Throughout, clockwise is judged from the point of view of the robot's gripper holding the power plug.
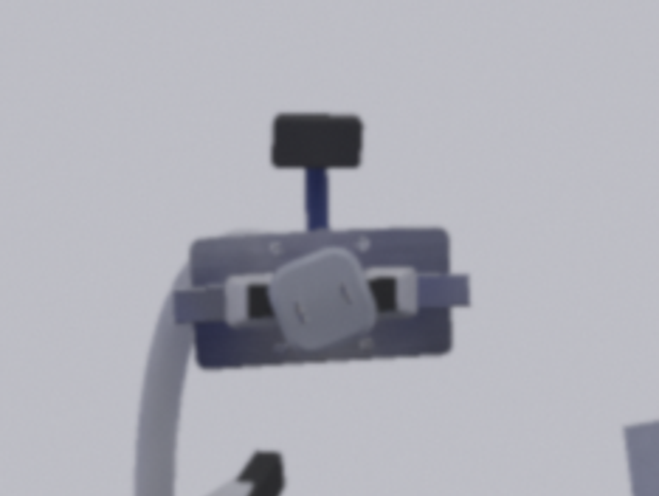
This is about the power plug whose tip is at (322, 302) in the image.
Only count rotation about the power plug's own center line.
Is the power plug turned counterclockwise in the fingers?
No
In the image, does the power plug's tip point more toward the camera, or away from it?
Toward
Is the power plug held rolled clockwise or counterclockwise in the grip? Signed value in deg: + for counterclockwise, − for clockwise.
-19
